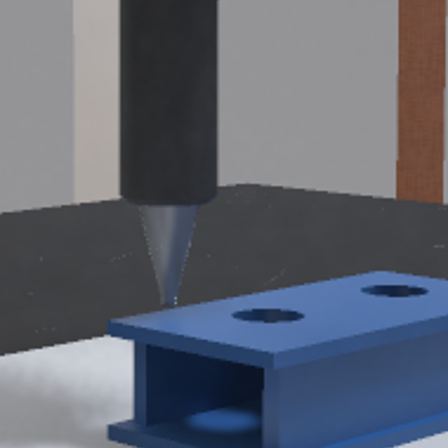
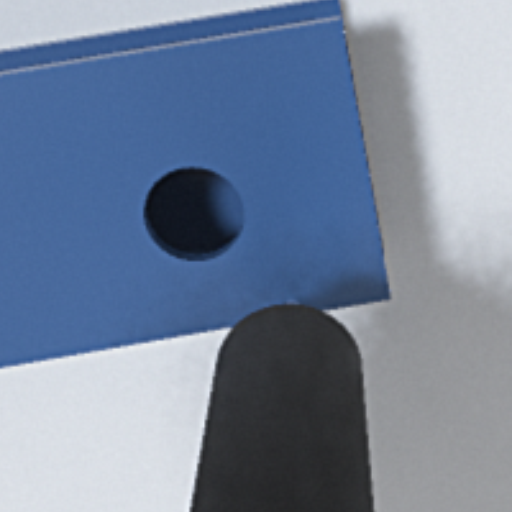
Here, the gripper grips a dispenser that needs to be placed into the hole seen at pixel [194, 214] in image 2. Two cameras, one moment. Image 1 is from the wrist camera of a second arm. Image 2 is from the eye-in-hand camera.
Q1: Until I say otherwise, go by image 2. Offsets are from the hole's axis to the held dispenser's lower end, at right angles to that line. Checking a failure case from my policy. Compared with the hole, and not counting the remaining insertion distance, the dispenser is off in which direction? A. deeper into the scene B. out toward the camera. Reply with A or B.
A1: A

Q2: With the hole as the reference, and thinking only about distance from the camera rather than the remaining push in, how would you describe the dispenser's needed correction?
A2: Closer to the camera

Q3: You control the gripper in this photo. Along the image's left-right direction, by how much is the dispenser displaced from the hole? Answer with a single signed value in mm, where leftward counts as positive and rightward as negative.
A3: -12.7 mm

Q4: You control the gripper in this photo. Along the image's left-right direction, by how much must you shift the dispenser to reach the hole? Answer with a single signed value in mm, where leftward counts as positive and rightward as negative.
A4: +12.7 mm
